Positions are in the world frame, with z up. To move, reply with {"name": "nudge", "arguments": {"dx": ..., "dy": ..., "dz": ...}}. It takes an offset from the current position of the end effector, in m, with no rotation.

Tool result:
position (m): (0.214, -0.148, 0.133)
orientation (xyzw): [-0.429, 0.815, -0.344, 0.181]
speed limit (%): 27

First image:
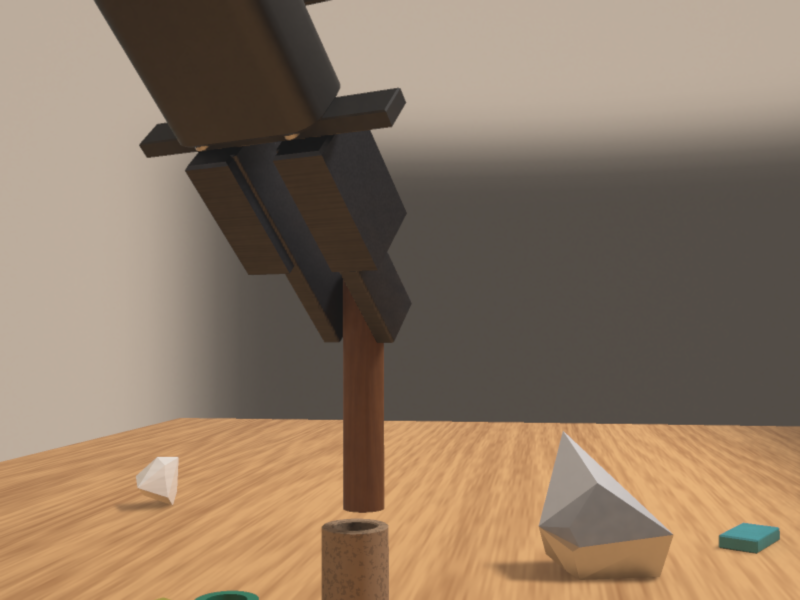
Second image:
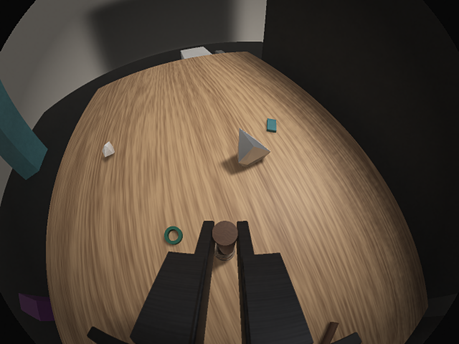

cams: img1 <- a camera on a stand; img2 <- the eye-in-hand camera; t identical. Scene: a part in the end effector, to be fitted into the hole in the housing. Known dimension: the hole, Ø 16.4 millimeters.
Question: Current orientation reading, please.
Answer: [-0.429, 0.815, -0.344, 0.181]
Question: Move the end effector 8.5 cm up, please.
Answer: {"name": "nudge", "arguments": {"dx": 0.000, "dy": 0.000, "dz": 0.085}}
